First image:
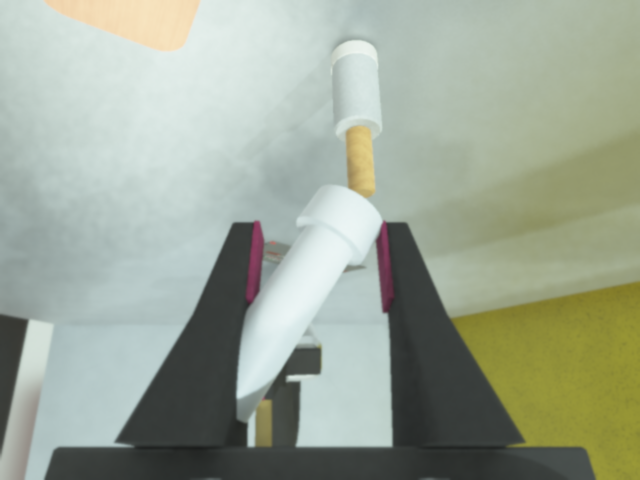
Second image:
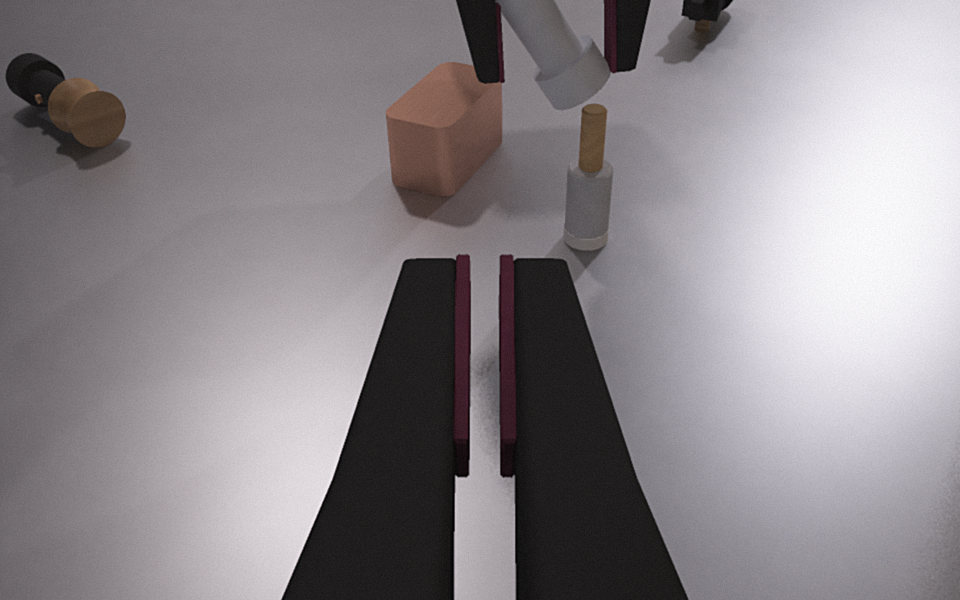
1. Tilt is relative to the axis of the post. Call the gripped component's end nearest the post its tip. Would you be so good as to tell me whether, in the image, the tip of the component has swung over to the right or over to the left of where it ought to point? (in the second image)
It has swung 34° over to the right.
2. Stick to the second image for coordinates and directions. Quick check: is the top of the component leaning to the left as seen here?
Yes.
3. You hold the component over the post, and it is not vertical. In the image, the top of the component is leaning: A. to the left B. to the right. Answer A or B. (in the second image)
A
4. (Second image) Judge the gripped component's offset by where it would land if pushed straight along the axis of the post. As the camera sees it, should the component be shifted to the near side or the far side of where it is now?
the near side
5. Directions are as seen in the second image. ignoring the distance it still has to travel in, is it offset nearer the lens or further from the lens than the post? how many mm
further from the lens, 1.4 mm
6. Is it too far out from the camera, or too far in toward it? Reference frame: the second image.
Too far out from the camera, 1.4 mm.
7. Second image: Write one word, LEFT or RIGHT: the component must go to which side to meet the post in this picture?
RIGHT
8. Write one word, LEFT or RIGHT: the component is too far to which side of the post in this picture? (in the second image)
LEFT
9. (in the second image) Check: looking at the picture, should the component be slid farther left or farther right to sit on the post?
Farther right
